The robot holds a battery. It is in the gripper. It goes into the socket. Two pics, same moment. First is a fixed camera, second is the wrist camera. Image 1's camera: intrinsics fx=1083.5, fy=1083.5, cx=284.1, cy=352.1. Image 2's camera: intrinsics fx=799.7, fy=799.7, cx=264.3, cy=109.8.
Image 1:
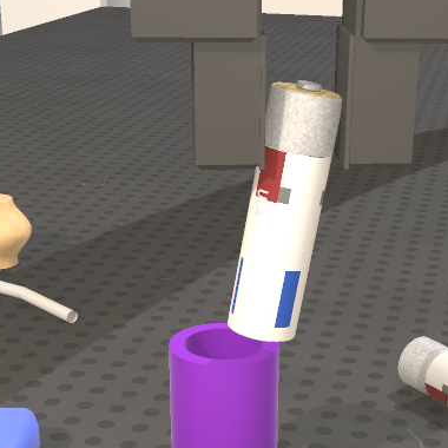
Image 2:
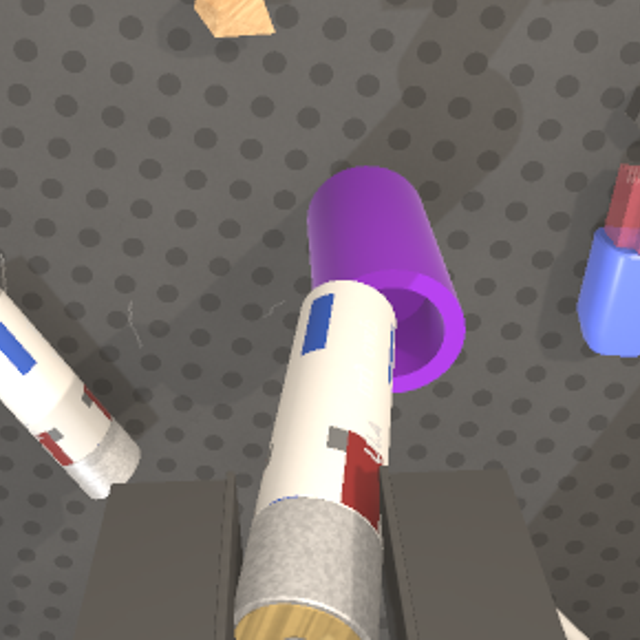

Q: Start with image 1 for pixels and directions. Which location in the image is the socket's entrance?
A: (224, 343)
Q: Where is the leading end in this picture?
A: (260, 330)
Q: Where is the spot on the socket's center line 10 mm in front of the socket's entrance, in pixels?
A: (224, 300)
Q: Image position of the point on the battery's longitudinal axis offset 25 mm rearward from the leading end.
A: (283, 214)
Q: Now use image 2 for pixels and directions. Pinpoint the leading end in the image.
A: (347, 318)
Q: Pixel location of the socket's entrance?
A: (390, 333)
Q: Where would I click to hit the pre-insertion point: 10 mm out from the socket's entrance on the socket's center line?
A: (399, 375)
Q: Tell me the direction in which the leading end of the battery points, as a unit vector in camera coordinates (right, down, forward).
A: [0.18, -0.40, 0.90]
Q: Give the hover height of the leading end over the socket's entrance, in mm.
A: 5.9 mm
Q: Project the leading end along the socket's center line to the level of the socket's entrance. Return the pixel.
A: (344, 295)
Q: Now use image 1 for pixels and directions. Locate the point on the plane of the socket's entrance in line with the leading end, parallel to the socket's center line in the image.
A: (260, 356)
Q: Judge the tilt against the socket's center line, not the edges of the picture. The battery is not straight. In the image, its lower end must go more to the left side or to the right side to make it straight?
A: right
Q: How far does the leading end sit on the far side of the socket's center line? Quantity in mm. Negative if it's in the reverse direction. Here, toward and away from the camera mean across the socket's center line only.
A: -6.9
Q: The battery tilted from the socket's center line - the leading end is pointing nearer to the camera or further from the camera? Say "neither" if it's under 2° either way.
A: Nearer
